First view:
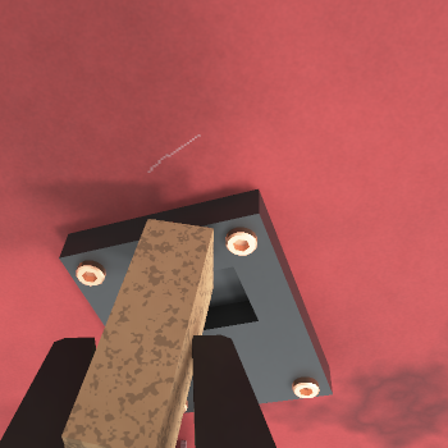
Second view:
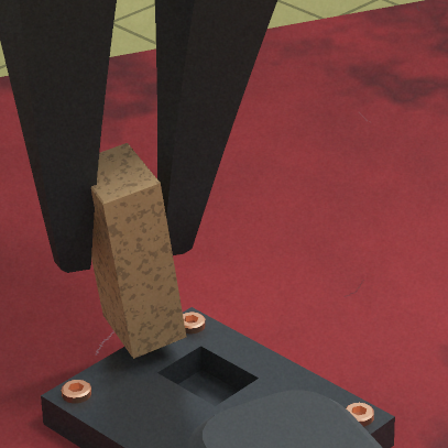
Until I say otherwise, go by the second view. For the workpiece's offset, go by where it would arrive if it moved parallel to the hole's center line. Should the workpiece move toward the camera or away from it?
toward

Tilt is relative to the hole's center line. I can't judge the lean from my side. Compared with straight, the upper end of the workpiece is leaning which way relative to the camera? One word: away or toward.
toward

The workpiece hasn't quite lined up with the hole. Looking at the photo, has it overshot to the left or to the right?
It has overshot to the left.

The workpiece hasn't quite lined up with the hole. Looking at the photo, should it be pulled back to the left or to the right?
It should be pulled back to the right.

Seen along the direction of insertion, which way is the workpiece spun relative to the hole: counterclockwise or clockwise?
It's spun clockwise.

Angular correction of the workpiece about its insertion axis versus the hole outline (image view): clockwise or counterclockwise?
counterclockwise

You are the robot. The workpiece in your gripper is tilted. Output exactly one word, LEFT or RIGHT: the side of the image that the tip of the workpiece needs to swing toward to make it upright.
LEFT
